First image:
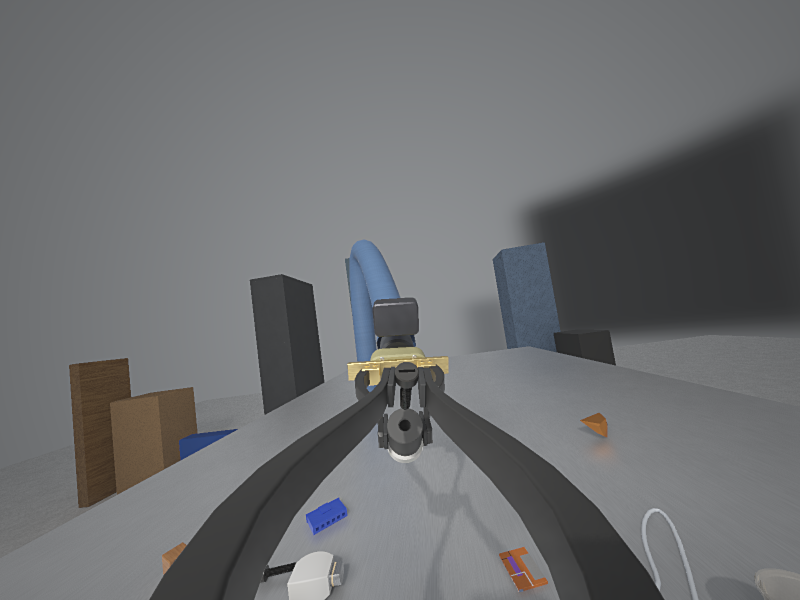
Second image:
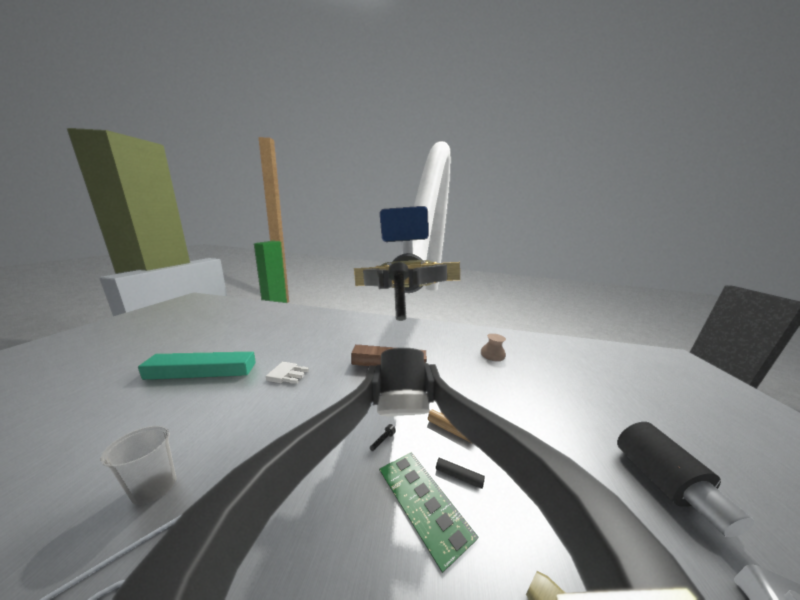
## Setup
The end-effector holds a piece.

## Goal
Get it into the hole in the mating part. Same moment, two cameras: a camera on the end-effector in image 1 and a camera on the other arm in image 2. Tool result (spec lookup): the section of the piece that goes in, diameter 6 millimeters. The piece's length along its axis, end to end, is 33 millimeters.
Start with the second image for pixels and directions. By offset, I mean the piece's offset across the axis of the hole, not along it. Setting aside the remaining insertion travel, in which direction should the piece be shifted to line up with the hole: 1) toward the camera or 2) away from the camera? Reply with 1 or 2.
2
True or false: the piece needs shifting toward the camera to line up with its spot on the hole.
False
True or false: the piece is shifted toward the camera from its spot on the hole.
True
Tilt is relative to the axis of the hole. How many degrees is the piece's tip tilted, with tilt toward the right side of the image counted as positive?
2°
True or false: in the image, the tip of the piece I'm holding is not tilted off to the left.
True
